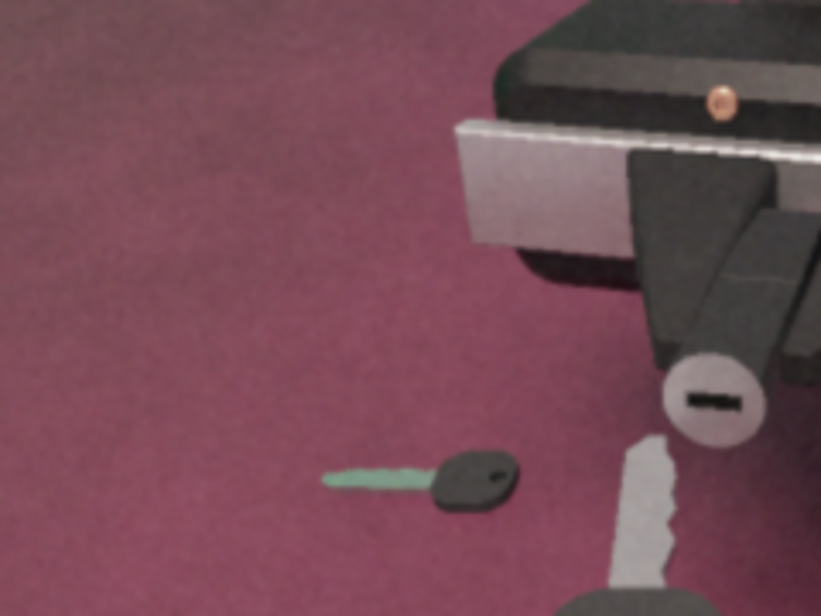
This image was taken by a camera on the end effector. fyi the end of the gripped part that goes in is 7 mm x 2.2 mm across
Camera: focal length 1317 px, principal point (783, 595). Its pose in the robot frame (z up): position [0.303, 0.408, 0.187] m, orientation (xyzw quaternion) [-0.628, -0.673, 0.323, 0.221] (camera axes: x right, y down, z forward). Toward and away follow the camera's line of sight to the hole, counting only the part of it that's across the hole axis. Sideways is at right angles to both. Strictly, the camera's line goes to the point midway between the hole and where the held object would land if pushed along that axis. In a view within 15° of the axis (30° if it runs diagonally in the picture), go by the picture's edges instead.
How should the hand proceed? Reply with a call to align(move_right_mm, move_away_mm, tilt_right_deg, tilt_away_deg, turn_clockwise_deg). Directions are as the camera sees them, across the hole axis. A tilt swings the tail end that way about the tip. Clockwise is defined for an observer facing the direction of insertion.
align(4.2, -7.8, -12, -2, -1)
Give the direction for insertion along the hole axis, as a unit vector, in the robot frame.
[-0.99, 0.05, -0.14]
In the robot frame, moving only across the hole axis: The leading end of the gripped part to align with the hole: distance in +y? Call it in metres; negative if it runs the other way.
0.0075
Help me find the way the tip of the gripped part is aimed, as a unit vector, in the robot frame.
[-0.99, -0.12, -0.01]
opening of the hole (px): (713, 401)
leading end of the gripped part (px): (656, 443)
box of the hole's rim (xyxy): [685, 390, 742, 412]
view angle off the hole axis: 31.5°
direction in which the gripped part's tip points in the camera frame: [-0.01, -0.69, 0.73]
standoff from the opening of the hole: 0.0025 m
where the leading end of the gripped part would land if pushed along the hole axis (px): (661, 433)
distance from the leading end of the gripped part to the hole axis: 0.0088 m
